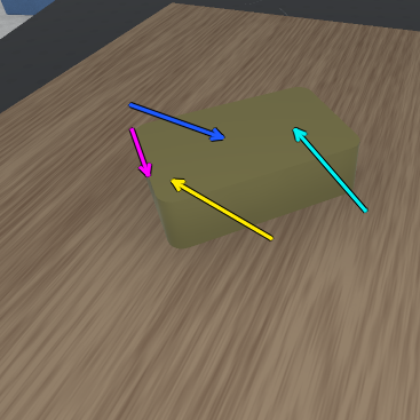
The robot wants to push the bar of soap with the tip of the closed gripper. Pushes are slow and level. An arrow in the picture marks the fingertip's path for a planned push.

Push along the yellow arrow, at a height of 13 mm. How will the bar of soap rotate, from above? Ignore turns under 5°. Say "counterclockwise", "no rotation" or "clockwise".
clockwise

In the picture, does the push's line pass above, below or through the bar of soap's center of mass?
Below it

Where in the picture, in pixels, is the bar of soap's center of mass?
[246, 158]

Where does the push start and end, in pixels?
From [271, 238] to [173, 181]
